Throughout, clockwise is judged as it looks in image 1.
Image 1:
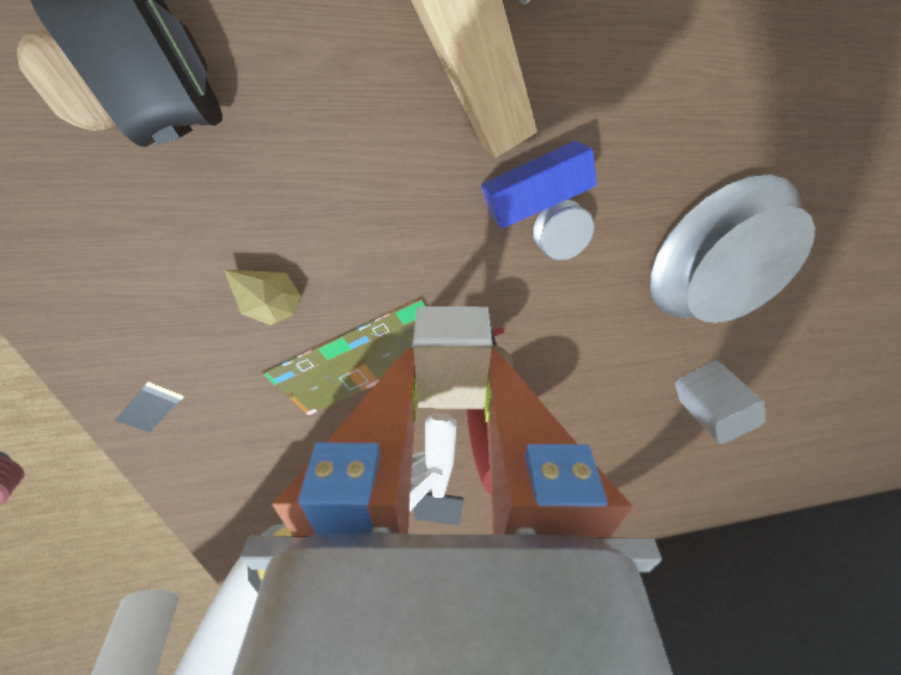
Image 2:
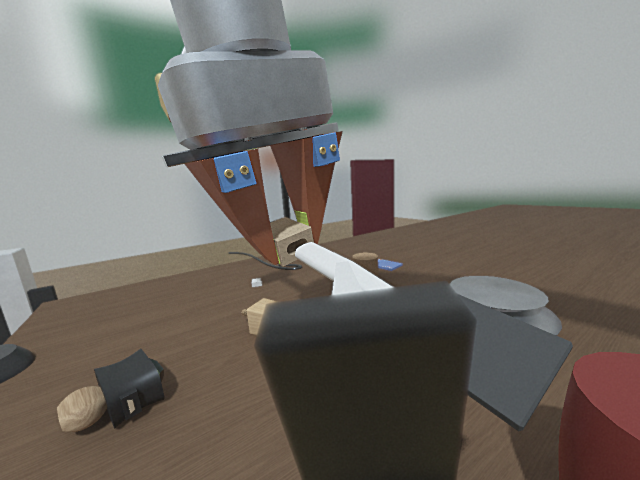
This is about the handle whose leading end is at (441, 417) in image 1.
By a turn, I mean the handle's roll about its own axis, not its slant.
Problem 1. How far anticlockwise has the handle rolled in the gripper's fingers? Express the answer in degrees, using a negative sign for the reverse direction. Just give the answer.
-7
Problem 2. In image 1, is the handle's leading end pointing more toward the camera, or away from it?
toward
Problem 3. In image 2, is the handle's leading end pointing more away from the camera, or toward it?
away
